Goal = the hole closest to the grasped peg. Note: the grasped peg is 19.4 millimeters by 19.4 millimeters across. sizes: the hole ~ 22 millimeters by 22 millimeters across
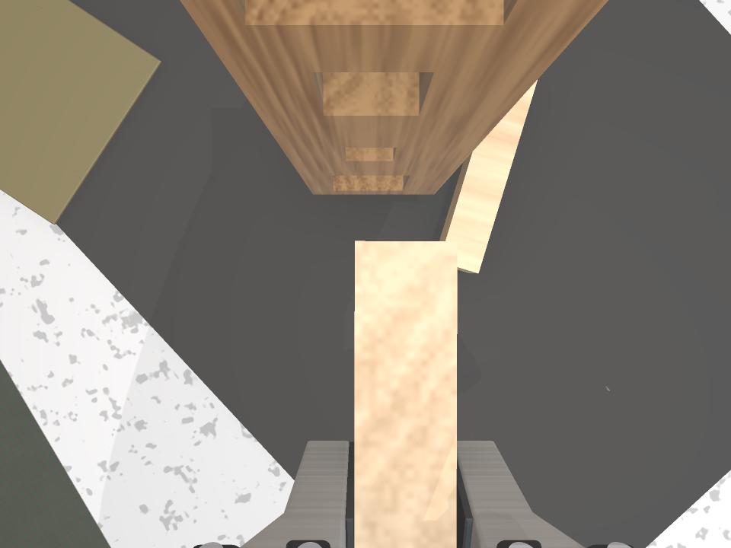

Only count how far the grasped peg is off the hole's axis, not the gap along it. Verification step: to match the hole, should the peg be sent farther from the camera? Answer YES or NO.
NO

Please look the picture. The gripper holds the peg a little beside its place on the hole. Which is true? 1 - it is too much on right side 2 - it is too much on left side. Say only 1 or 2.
1

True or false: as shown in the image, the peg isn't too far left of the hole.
True

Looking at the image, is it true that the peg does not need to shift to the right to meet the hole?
Yes
